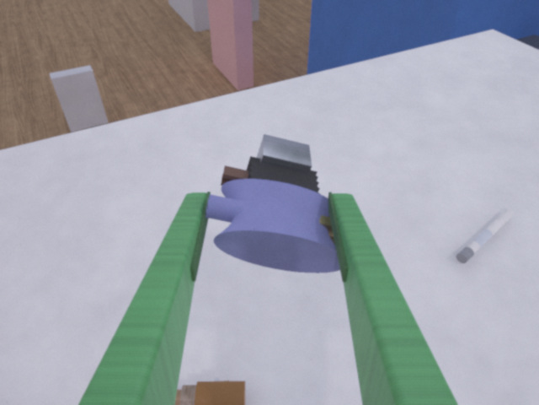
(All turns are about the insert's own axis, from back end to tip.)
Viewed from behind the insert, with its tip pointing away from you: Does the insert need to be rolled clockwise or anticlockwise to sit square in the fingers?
Anticlockwise
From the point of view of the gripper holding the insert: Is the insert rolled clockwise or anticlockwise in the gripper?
Clockwise
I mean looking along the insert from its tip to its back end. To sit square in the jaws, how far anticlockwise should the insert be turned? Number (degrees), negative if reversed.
-15
